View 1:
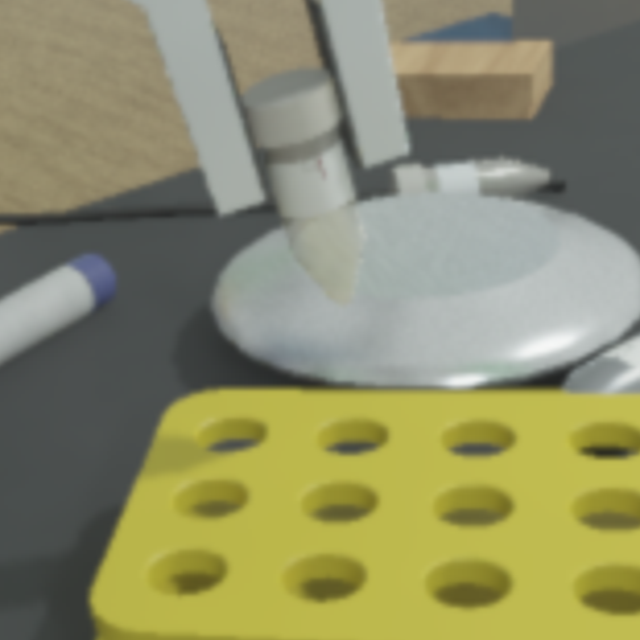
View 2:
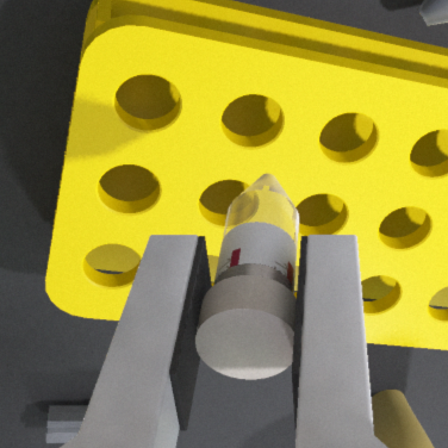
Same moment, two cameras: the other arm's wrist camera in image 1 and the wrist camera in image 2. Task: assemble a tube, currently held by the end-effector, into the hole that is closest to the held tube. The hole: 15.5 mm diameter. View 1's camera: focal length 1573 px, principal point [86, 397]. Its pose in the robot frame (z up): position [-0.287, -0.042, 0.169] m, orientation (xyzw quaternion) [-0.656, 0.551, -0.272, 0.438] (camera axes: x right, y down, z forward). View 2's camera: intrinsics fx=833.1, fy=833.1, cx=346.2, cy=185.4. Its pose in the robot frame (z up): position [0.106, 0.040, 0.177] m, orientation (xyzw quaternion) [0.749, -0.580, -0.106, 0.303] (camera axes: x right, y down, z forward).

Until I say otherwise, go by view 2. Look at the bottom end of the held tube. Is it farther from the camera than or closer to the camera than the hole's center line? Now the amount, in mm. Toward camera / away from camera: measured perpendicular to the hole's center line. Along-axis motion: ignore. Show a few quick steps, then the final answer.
View 2: tip at [268, 180], hole at [252, 122]
View 1: tip at [344, 301], hole at [351, 435]
Let g be the gap along the axis, d the offset away from view 2's camera, and s the offset to the right in view 2
s ≈ 0.9 mm
In view 2 it looks 13.1 mm out along the axis: 0.52 g + 0.85 d = 13.1
In view 1 it looks 27.9 mm out along the axis: 0.86 g - 0.48 d + 0.15 s = 27.9
Solving: g = 30.5 mm, d = -3.2 mm
So: 3.2 mm closer
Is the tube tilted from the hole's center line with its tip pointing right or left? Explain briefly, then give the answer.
Tip at [268, 180]
30 mm back along its center line: [256, 273]
If it were straight, that would be at [286, 269]
The difference has a component of 30.4 px left
At about 5.27 px/mm, that's 30.4 / 5.27 = 5.8 mm
Its rear end leans asin(5.8 / 30) = 11° that way, so its tip points right
So: Right
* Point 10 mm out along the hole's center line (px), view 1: [349, 394]
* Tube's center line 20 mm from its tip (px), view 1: [320, 216]
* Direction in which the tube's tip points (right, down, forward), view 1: [0.31, 0.83, 0.47]
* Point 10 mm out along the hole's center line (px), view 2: [256, 143]
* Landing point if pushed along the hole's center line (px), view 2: [253, 110]
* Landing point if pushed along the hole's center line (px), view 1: [350, 427]
